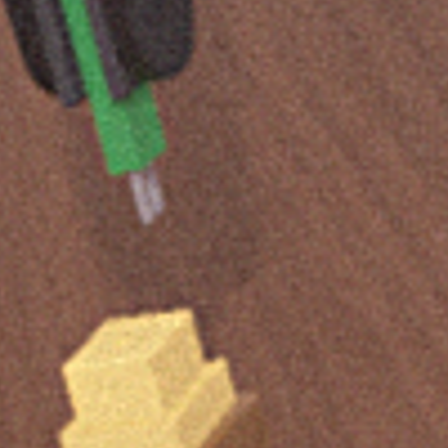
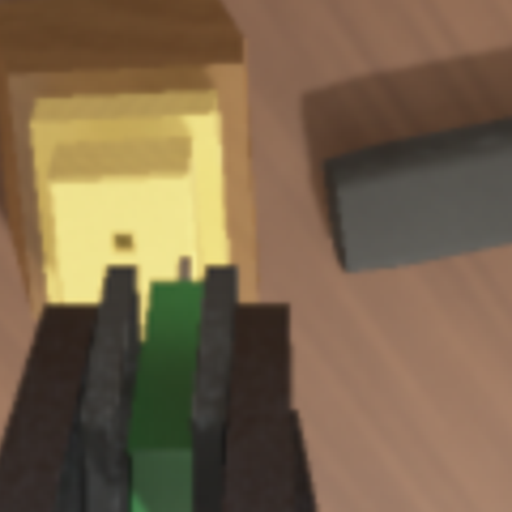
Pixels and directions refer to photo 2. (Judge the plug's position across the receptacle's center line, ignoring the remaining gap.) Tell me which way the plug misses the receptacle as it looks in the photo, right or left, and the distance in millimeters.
Right, 5.1 millimeters
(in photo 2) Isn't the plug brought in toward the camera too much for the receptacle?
Yes
